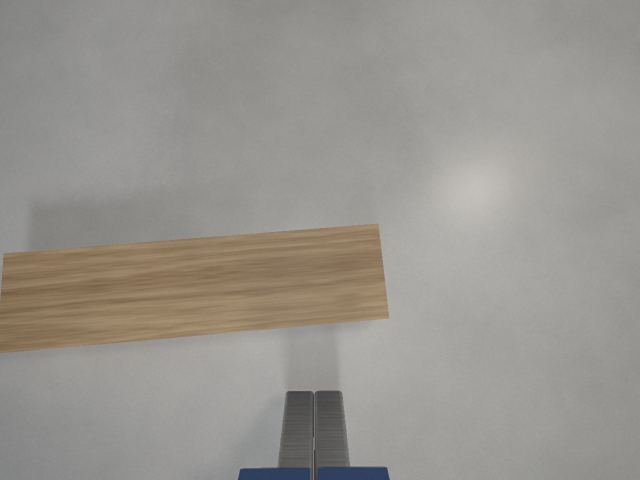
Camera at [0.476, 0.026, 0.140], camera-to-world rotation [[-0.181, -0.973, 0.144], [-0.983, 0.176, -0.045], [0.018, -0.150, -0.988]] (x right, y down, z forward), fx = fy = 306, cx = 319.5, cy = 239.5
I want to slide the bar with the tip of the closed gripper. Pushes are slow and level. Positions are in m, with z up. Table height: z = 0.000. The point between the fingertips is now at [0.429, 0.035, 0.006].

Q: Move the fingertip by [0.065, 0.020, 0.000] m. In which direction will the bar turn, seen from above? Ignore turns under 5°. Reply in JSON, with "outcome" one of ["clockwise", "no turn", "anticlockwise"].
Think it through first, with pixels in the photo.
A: The push goes from [314, 405] to [243, 258].
In the photo, it goes mostly up.
The center of mass is at [201, 285].
The push's line passes right of the center of mass.
Pushing up, right of the center of mass, turns it counterclockwise.
Answer: {"outcome": "anticlockwise"}
